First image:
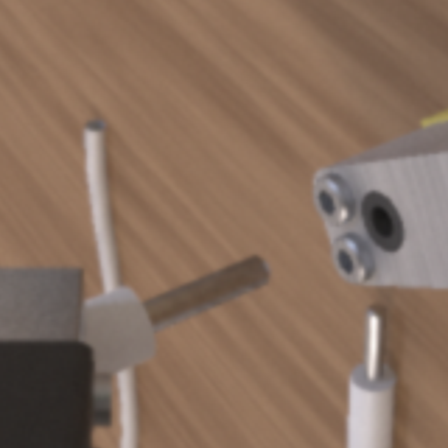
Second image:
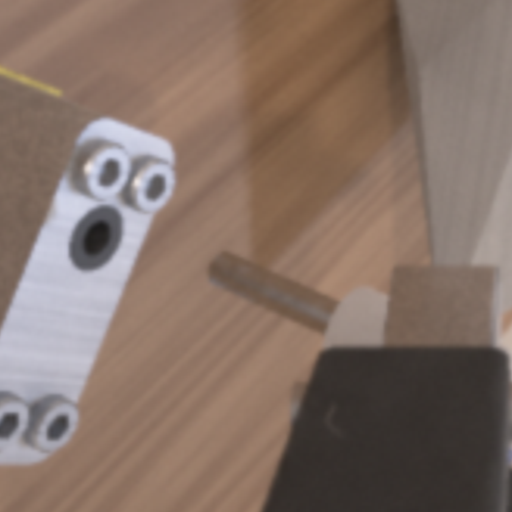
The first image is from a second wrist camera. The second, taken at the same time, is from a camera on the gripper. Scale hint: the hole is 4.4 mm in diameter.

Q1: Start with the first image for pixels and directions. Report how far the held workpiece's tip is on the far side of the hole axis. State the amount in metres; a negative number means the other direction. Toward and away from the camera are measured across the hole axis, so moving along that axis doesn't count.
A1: 0.003

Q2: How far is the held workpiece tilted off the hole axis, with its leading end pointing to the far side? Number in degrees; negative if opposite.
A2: 0

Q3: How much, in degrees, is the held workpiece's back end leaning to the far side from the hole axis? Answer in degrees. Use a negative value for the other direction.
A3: 0
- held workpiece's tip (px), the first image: (263, 268)
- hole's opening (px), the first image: (382, 221)
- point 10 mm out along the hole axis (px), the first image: (317, 250)
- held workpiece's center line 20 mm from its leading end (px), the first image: (121, 329)
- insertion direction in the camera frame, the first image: [0.87, -0.36, 0.34]
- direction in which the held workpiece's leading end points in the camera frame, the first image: [0.87, -0.36, 0.34]
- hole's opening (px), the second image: (96, 238)
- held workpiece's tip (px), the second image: (216, 266)
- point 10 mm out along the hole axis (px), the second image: (163, 269)
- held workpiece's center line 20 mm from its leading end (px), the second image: (365, 333)
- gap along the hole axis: 0.016 m
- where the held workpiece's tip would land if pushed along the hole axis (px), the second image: (105, 216)
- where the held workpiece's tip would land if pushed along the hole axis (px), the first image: (369, 222)

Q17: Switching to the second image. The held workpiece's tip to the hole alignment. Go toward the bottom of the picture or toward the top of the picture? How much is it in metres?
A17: down, 0.003 m

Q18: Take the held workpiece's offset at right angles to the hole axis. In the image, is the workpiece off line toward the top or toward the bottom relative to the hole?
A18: Toward the top
